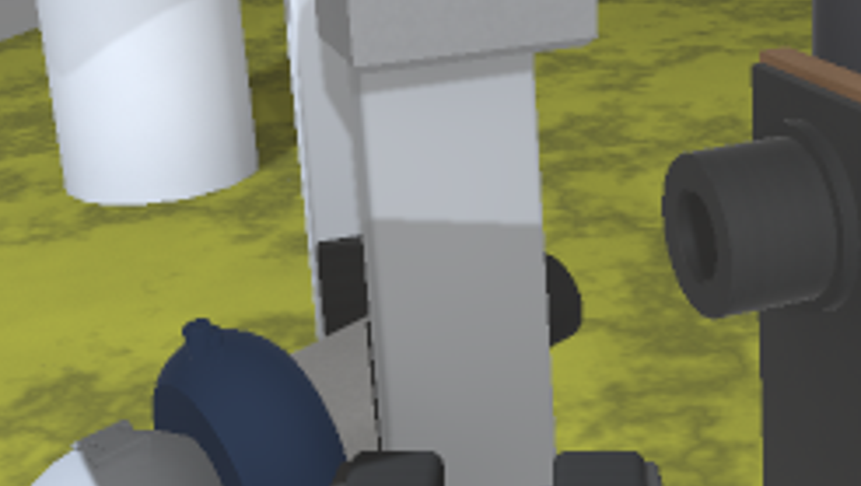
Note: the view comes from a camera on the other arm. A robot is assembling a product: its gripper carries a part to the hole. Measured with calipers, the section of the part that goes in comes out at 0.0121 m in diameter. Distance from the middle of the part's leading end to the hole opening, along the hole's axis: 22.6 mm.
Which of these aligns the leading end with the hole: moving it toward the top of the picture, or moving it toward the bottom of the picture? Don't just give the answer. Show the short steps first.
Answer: Leading end at (554, 292), hole at (695, 236)
Gap along the axis ≈ 22.6 mm
Pushed straight in, it lands at (711, 261)
Its miss has a component of 27.3 px toward the bottom of the picture
Scale that way ≈ 7.36 px/mm
Offset = 27.3 / 7.36 = 3.7 mm
=> up
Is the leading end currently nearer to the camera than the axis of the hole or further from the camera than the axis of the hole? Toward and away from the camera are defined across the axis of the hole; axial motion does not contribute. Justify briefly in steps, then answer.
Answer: Leading end at (554, 292), hole at (695, 236)
Gap along the axis ≈ 22.6 mm
Pushed straight in, it lands at (711, 261)
Its miss has a component of 10.8 px nearer to the camera
Scale that way ≈ 2.86 px/mm
Offset = 10.8 / 2.86 = 3.8 mm
=> nearer
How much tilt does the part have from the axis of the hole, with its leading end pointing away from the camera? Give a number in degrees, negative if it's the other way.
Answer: 15
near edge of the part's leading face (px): (576, 285)
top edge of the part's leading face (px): (537, 251)
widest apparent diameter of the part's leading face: 88 px
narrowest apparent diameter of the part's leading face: 45 px
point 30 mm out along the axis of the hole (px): (487, 276)
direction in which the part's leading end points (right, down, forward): [0.75, -0.33, 0.58]
